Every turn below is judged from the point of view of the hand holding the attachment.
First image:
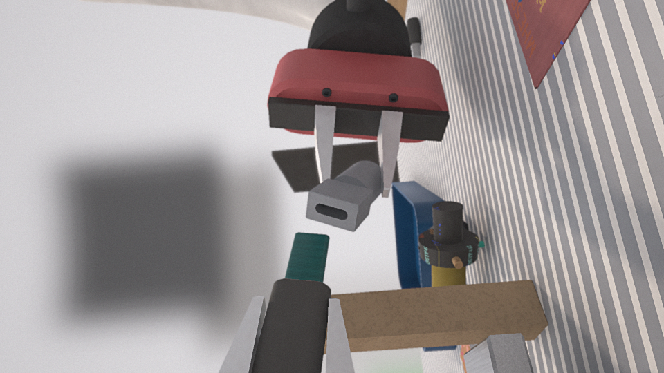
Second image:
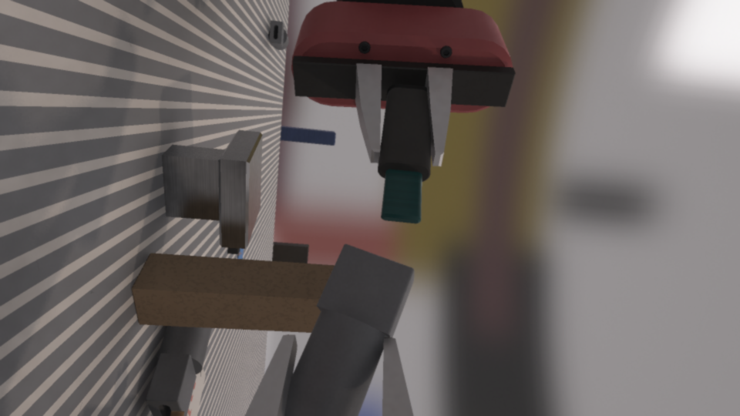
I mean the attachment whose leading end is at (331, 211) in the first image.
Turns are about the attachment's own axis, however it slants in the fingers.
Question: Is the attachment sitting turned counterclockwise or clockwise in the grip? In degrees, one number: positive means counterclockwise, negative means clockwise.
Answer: +3
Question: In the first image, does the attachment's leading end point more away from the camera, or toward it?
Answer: Toward
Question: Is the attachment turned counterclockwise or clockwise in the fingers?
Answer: Counterclockwise
